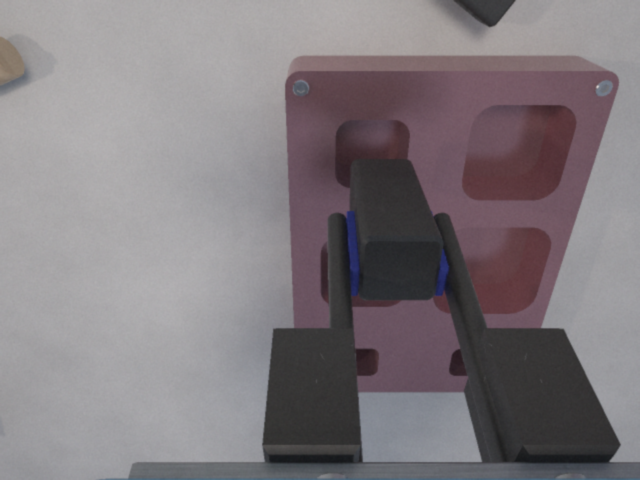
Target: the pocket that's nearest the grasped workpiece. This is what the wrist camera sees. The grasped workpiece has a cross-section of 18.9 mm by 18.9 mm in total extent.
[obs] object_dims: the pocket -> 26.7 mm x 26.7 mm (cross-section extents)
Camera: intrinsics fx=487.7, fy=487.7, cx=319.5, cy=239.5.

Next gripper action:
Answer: It's lined up and straight, so guide it straight in.
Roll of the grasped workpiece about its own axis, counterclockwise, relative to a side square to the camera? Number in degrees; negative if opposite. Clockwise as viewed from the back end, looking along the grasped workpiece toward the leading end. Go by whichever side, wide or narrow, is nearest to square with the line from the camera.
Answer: -15
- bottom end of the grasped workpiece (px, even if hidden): (379, 185)
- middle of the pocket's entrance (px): (371, 155)
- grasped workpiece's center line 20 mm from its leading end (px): (387, 217)
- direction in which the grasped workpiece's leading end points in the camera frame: [0.00, -0.53, 0.85]
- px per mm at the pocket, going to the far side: 2.5
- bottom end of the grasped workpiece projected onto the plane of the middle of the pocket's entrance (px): (371, 150)
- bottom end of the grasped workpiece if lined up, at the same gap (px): (379, 190)
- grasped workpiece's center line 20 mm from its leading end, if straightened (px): (387, 217)
